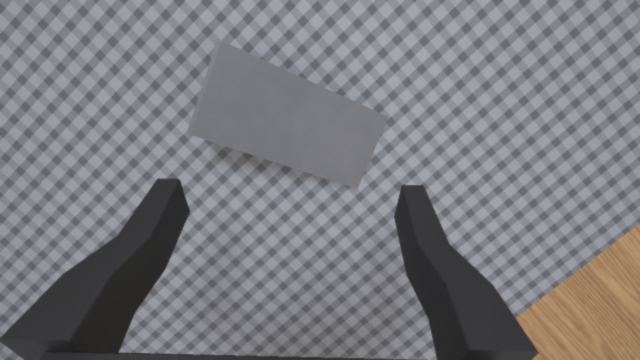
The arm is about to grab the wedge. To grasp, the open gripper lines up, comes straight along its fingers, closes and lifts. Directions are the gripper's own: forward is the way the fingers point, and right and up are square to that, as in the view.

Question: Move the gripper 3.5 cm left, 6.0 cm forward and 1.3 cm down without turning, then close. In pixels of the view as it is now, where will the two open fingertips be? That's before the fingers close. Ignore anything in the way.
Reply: (162, 136) and (311, 140)

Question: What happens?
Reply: A finger hits the wedge on the way in.
